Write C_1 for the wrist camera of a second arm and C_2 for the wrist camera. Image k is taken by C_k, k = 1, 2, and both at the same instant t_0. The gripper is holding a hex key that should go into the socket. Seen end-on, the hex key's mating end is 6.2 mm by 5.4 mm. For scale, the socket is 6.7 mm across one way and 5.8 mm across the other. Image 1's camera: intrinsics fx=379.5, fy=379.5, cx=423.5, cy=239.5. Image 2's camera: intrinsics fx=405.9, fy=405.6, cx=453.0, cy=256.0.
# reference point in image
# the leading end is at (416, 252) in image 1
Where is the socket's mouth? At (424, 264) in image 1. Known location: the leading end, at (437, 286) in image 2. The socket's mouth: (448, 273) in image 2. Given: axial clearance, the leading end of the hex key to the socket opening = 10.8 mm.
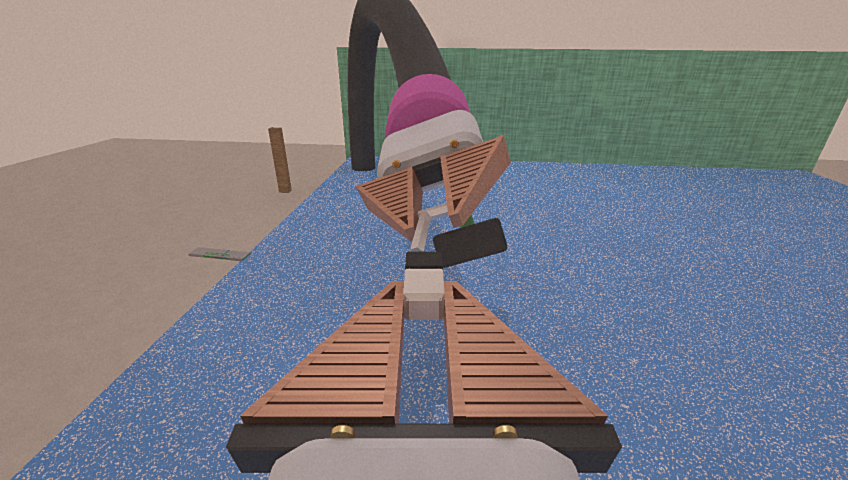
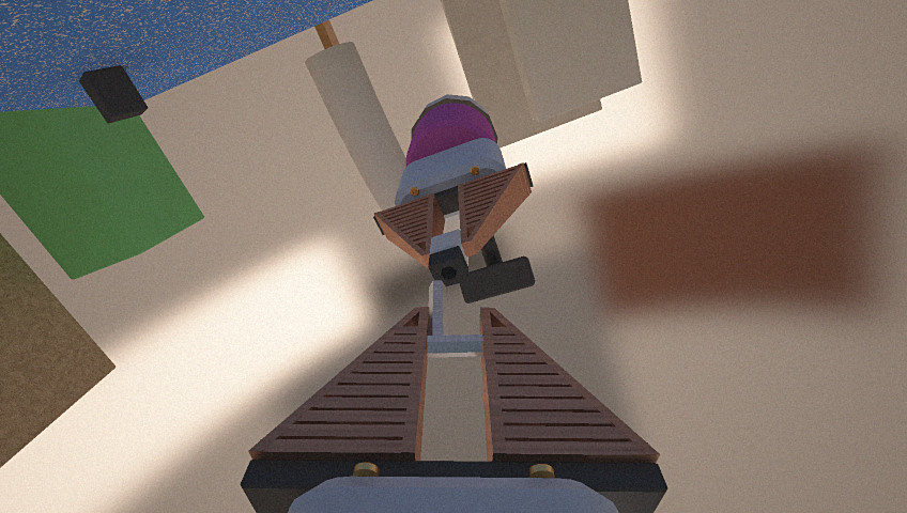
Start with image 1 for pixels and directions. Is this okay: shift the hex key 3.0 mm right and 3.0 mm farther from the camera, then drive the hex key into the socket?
No. That move goes the wrong way. Swing the hex key's back end 6 deg left and 7 deg closer to the camera, pivoting on its leading end. Twist it 20 deg counterclockwise, as seen from its back end. Shift the hex key 3.0 mm right and 3.0 mm closer to the camera. Then slide it straight in.
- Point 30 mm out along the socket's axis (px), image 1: (424, 221)
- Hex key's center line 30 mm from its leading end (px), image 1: (424, 221)
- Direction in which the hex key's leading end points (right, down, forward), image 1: [-0.11, 0.47, -0.88]
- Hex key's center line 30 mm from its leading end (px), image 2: (438, 333)
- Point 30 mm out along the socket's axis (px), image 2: (446, 325)
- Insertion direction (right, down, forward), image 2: [0.01, -0.54, 0.84]
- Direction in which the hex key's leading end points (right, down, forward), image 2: [-0.04, -0.40, 0.91]
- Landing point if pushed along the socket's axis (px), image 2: (438, 269)
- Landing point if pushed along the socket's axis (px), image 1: (415, 270)
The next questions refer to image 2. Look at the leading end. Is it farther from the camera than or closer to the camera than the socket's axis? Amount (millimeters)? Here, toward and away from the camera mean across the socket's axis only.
Closer, 1.5 mm
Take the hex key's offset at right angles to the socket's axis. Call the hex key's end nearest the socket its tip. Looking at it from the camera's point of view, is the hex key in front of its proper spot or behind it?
front
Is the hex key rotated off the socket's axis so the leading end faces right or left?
Left
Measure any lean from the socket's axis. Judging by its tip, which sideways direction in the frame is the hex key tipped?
Left
